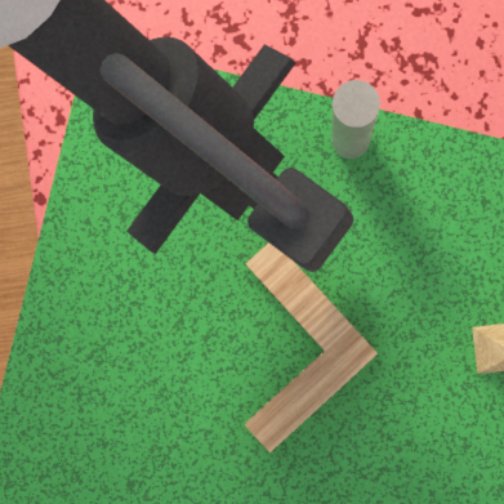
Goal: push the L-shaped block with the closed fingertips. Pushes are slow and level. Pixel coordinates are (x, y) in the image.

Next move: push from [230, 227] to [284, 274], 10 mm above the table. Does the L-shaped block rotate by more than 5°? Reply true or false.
true
